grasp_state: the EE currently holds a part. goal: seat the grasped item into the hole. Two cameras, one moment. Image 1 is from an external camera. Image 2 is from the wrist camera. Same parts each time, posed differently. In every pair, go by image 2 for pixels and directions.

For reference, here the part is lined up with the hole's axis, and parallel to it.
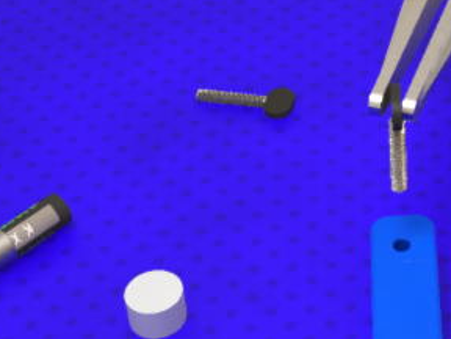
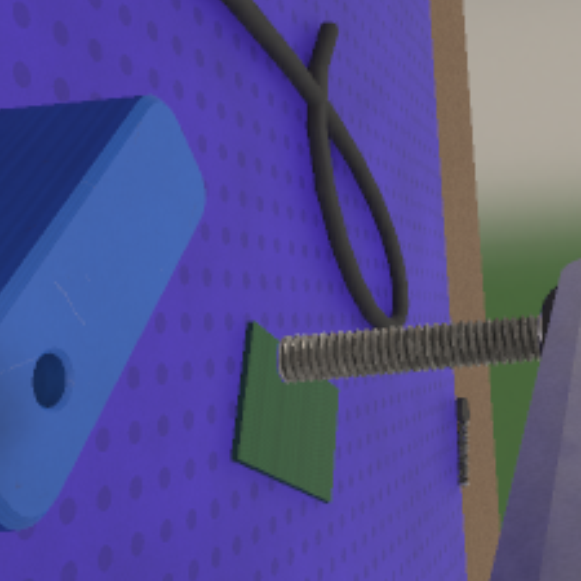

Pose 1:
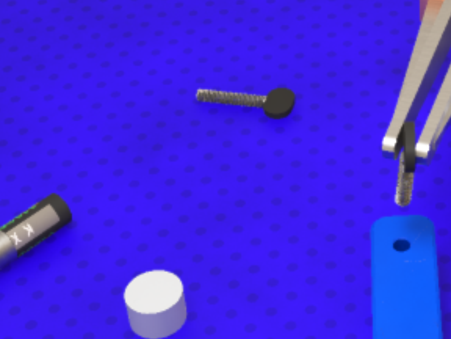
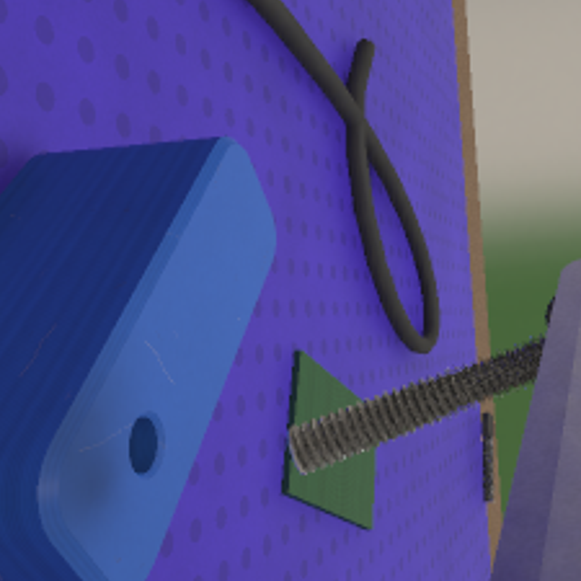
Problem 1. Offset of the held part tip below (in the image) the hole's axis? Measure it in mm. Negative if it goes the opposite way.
2.2
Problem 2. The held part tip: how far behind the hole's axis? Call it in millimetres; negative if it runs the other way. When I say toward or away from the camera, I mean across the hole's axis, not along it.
-3.4
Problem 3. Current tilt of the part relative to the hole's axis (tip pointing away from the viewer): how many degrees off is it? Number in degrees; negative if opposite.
-8.2
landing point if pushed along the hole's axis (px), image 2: [131, 465]

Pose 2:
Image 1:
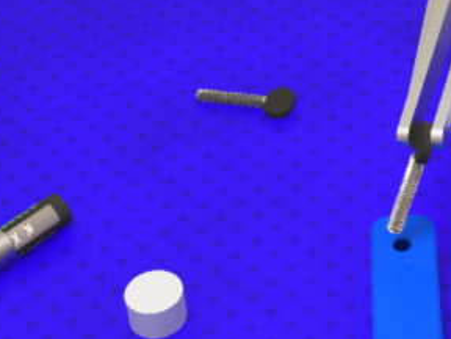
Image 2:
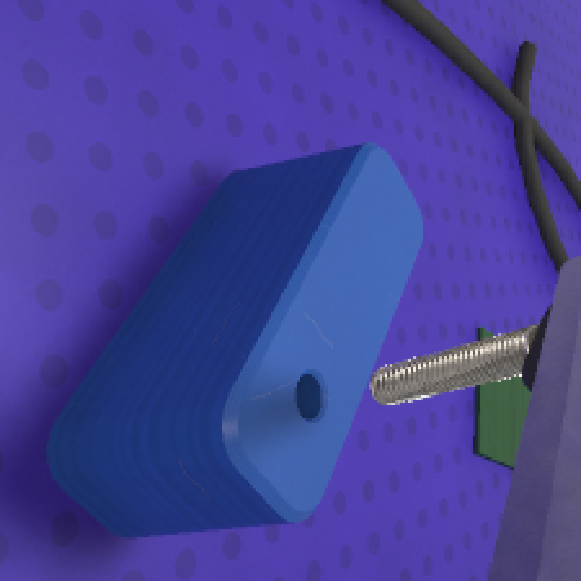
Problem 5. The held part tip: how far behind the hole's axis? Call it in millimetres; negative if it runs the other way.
3.5
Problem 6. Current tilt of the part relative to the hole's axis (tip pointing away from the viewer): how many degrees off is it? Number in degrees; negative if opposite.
21.4
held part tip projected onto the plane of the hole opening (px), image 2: [326, 394]

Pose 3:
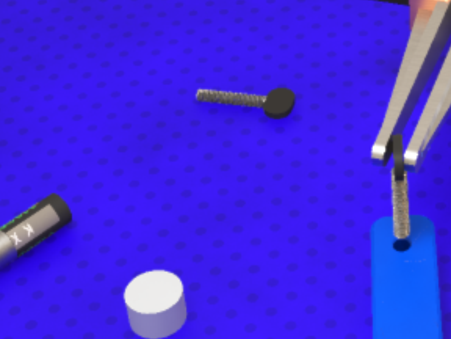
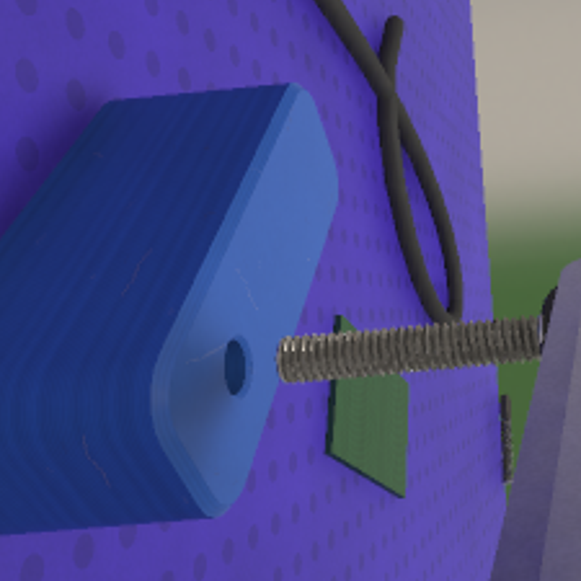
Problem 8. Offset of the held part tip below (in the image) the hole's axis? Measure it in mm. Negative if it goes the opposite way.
-0.3
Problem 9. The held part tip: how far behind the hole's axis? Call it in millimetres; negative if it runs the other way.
-0.1
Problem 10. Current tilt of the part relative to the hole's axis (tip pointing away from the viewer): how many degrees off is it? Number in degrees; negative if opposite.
-0.5
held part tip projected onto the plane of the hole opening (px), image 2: [238, 364]

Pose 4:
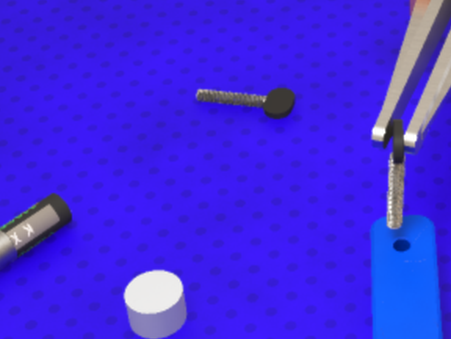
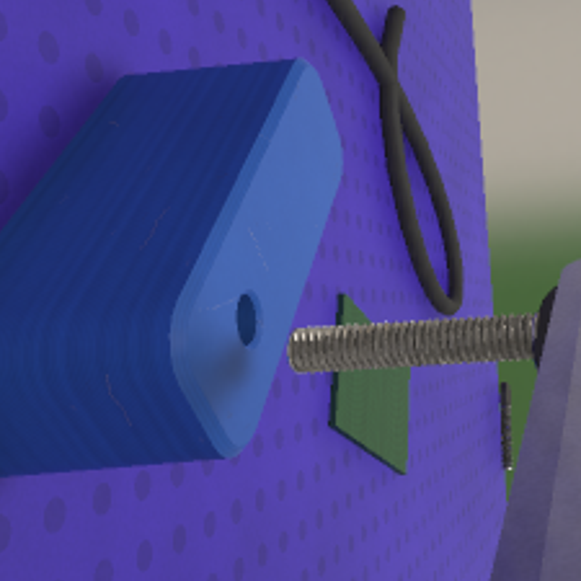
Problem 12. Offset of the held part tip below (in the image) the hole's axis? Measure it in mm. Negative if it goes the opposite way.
4.6
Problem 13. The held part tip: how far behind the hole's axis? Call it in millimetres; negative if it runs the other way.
-1.2
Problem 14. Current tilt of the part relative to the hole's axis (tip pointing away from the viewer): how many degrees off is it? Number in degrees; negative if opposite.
6.9
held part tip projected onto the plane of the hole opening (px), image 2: [247, 355]

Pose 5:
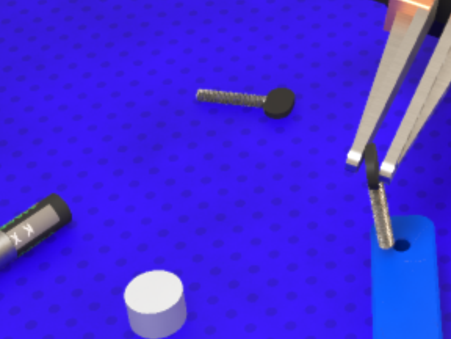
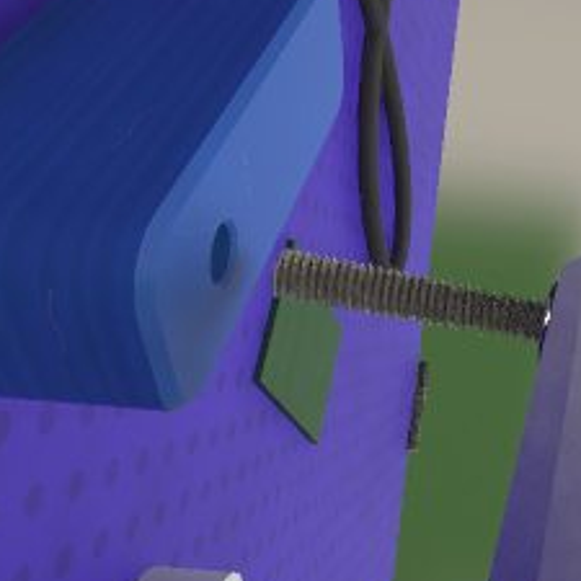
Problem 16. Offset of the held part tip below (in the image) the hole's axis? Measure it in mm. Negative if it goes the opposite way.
1.5
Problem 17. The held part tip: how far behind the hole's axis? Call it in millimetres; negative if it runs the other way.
6.6
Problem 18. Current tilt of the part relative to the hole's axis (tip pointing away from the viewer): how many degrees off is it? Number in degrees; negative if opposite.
-2.6
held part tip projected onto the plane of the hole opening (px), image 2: [242, 268]
